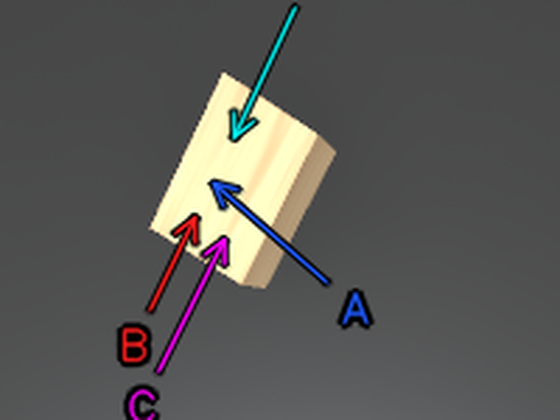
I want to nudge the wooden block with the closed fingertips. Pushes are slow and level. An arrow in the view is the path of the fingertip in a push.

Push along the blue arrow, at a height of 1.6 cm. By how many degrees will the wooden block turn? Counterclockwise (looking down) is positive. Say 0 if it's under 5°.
-48
